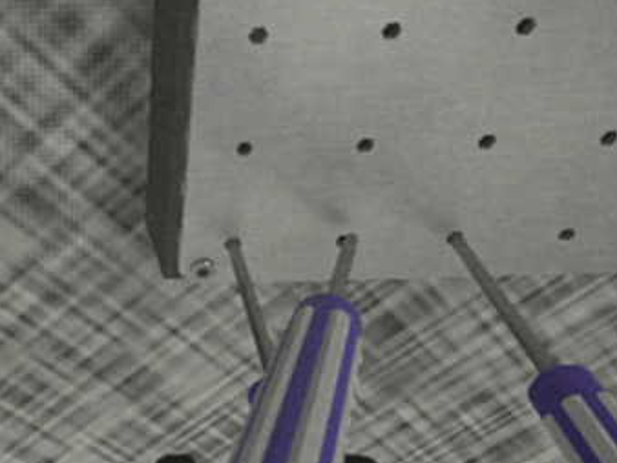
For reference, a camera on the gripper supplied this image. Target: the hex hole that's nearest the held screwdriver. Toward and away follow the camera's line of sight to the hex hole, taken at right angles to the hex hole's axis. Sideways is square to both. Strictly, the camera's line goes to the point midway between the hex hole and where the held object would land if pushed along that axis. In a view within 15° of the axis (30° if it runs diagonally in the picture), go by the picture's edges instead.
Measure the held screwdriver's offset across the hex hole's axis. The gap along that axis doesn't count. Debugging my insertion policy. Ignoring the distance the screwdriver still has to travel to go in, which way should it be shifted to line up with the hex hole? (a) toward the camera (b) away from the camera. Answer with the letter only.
b
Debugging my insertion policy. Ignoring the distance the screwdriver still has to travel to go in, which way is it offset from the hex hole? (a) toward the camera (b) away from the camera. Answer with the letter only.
a
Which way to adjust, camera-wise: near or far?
Far.
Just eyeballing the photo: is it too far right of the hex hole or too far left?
It's too far right.
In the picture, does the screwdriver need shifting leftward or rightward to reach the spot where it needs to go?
It needs shifting leftward.
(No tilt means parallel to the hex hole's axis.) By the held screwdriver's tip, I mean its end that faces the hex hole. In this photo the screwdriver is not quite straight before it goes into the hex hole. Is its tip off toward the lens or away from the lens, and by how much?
Away from the lens, 28°
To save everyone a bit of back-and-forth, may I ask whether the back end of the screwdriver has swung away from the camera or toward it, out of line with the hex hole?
Toward
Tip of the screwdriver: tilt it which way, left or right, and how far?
12° to the left
